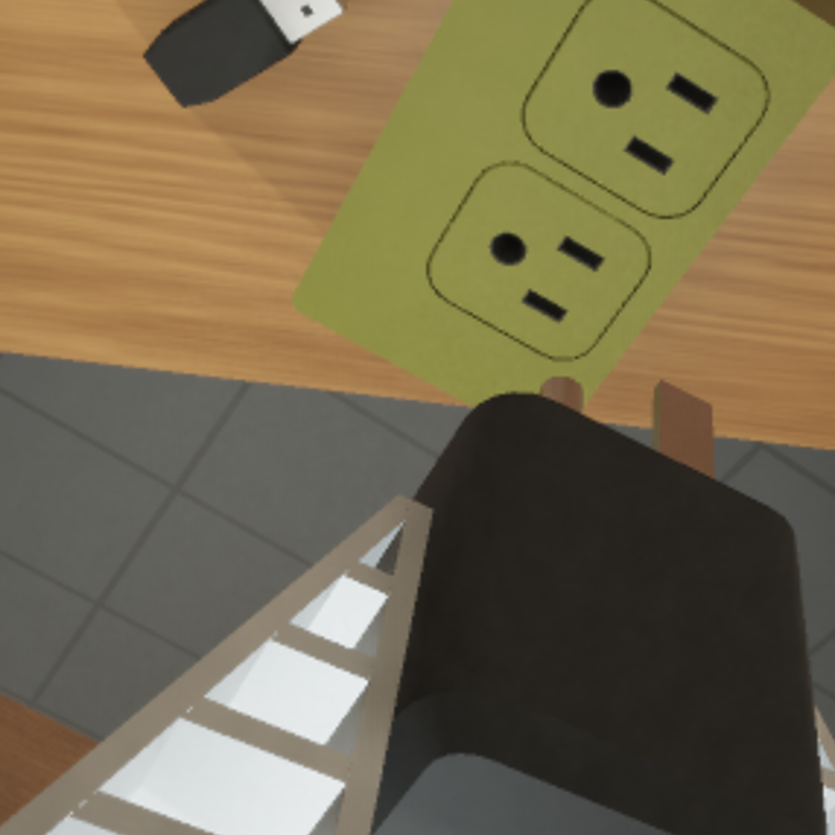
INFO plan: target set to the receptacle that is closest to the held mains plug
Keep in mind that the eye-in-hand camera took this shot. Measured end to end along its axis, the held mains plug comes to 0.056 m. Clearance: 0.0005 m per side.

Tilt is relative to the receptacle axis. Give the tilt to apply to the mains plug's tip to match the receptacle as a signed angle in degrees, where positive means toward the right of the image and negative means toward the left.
+3°
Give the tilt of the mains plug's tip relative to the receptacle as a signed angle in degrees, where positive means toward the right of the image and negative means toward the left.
-3°
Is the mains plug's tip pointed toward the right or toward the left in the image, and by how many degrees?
Toward the left, 3°
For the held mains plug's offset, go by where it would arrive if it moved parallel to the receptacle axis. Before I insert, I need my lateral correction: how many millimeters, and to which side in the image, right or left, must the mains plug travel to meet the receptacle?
2.4 mm, left
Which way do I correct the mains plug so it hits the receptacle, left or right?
left
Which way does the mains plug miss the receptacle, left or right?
right
